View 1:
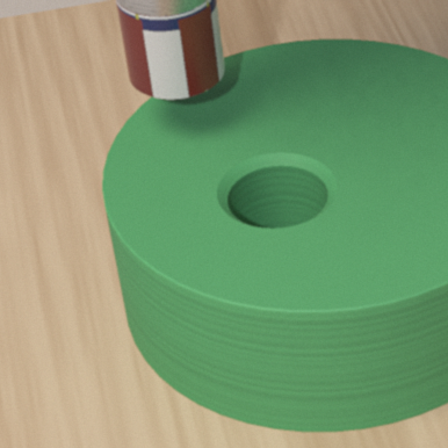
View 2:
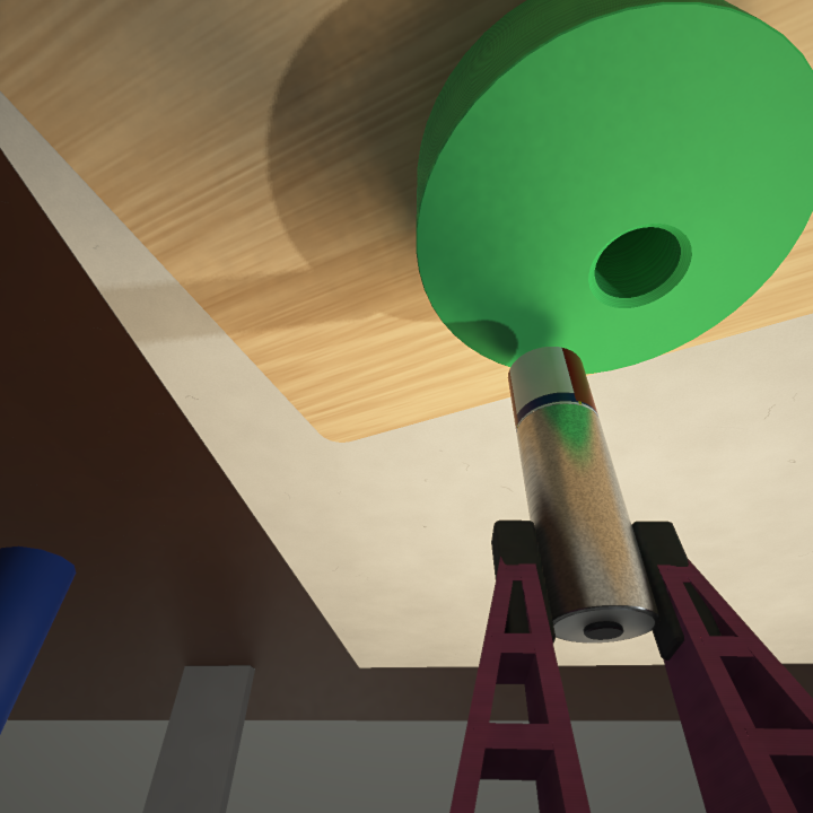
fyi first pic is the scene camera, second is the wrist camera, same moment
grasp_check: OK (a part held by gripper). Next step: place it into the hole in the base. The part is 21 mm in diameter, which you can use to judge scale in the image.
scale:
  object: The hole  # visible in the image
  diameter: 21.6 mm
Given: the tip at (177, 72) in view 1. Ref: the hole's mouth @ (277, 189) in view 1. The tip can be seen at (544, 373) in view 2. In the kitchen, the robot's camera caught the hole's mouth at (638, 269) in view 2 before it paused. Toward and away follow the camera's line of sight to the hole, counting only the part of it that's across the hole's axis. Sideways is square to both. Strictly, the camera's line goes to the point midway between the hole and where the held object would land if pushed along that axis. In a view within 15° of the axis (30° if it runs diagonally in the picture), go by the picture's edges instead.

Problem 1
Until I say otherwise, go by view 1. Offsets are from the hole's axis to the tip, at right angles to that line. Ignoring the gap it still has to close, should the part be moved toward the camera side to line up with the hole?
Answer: Yes
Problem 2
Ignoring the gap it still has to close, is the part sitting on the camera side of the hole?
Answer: No
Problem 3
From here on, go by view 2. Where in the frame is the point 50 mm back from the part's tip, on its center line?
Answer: (581, 532)
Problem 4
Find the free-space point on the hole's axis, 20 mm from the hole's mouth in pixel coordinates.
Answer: (662, 316)
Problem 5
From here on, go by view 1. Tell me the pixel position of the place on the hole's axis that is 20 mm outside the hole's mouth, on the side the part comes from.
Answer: (269, 113)
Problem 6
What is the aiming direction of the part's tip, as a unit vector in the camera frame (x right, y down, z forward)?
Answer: [0.01, 0.74, 0.67]
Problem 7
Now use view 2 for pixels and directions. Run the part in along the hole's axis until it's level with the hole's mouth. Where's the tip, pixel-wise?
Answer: (538, 343)
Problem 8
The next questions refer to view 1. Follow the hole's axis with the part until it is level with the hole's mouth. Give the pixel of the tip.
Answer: (183, 120)
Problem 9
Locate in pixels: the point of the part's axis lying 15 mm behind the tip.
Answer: (168, 14)
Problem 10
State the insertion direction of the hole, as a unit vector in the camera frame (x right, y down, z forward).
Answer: [0.01, 0.74, 0.67]
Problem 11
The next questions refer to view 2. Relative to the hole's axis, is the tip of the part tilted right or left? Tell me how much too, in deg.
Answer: 0°
